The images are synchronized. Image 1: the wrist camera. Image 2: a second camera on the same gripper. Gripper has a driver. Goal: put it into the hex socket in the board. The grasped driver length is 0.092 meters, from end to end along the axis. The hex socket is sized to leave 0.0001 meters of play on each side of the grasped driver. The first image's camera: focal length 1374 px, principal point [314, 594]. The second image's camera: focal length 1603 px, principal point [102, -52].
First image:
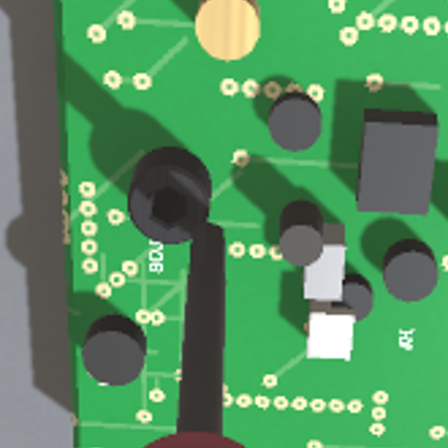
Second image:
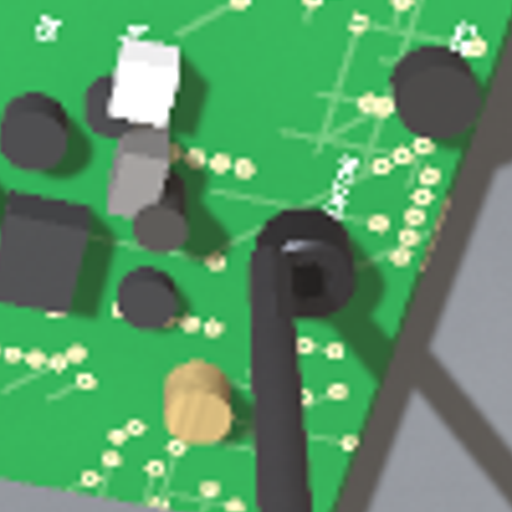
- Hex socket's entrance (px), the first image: [168, 207]
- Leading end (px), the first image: [208, 236]
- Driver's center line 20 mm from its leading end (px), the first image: [204, 330]
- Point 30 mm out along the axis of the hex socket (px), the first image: [143, 353]
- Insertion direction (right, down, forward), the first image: [-0.01, -0.63, 0.78]
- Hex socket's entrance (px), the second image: [308, 283]
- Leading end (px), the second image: [268, 261]
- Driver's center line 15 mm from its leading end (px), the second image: [276, 377]
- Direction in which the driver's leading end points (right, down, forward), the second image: [0.06, -0.41, 0.91]
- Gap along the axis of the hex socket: 1 mm
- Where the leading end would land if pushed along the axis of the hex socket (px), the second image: [267, 252]
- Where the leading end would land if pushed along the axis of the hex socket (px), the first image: [209, 231]
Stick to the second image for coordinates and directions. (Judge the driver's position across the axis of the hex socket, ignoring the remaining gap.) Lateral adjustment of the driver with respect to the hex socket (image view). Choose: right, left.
Right
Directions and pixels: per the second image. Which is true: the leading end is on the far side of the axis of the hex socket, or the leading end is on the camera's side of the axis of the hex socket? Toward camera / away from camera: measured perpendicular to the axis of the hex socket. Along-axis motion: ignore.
Camera's side
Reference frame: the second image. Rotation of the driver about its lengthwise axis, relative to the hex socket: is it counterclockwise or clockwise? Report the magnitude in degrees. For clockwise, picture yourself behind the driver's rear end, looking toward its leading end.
6.6 degrees counterclockwise
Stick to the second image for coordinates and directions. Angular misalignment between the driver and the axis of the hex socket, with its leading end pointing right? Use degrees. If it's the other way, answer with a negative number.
1.5
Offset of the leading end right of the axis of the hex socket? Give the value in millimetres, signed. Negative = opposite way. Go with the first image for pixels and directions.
4
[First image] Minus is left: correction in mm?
-4 mm
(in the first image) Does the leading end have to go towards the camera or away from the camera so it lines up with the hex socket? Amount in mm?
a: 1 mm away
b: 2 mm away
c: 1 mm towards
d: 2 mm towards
d
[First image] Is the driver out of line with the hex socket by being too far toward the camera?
No
